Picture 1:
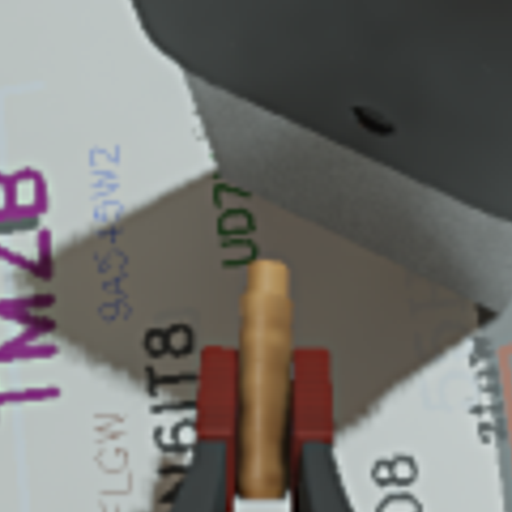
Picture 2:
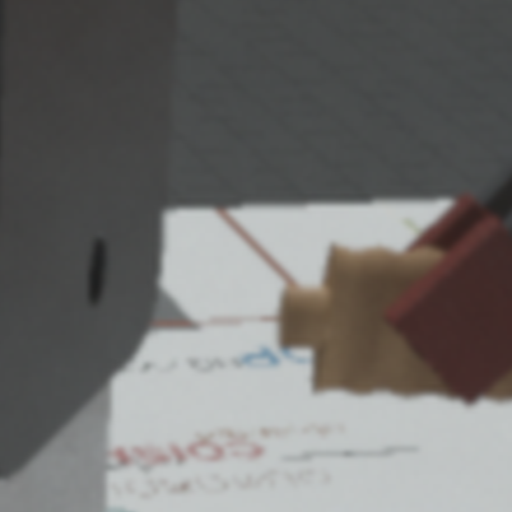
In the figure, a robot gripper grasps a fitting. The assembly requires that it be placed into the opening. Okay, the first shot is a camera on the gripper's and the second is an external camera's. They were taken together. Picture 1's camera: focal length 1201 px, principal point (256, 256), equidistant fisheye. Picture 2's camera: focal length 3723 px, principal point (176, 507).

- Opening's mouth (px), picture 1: (373, 121)
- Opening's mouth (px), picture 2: (97, 270)
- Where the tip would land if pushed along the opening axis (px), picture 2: (87, 287)
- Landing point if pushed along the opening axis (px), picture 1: (348, 112)
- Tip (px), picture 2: (281, 316)
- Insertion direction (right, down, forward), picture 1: [0.46, -0.87, 0.17]
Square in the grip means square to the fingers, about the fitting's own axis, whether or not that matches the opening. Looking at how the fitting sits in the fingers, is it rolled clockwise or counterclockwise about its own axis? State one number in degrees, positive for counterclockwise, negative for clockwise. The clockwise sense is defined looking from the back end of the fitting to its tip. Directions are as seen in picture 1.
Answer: +7
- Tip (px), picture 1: (267, 265)
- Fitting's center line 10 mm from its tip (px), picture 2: (361, 321)
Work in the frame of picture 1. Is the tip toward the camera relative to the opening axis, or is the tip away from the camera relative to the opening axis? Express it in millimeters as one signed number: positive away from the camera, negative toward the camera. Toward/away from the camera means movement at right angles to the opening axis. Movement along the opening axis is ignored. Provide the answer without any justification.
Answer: +1.7
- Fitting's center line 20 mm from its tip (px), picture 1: (264, 411)
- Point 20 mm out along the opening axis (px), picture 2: (251, 293)
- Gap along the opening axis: 25.0 mm
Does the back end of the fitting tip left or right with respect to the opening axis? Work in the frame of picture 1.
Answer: Right
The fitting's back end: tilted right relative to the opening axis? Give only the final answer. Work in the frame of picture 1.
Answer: Yes
